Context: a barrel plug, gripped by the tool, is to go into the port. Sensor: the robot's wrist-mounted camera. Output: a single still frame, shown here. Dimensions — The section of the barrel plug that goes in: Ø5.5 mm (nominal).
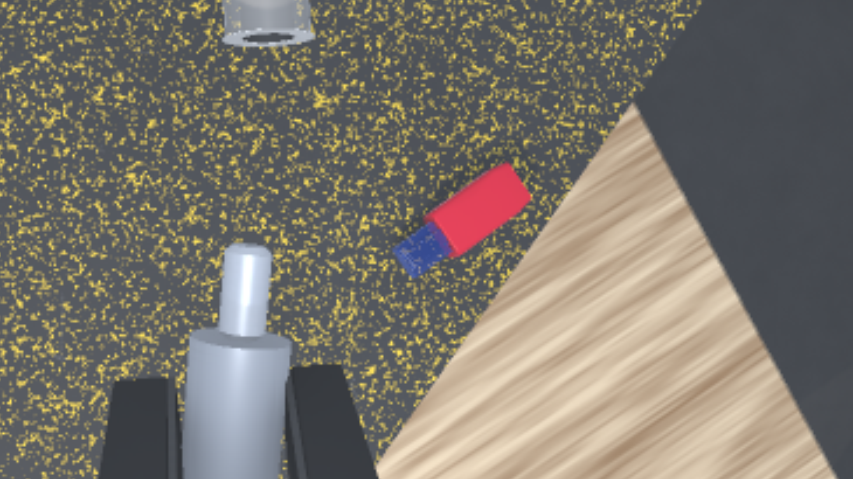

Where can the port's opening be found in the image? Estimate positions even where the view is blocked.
(268, 37)
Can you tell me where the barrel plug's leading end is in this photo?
(249, 245)
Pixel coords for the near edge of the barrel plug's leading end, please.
(248, 247)
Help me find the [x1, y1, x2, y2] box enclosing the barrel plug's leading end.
[232, 243, 265, 248]
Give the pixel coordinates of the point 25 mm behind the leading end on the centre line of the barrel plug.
(231, 450)
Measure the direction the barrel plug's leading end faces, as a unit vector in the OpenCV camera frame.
[0.12, -0.97, -0.23]
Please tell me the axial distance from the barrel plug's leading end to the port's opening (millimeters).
23 mm
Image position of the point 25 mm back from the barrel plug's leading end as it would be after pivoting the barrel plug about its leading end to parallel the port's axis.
(265, 456)
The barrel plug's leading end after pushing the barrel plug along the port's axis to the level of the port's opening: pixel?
(232, 36)
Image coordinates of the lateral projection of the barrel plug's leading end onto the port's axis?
(283, 243)
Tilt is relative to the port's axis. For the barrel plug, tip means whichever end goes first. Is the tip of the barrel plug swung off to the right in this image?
Yes.
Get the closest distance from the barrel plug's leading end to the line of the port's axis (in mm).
4 mm
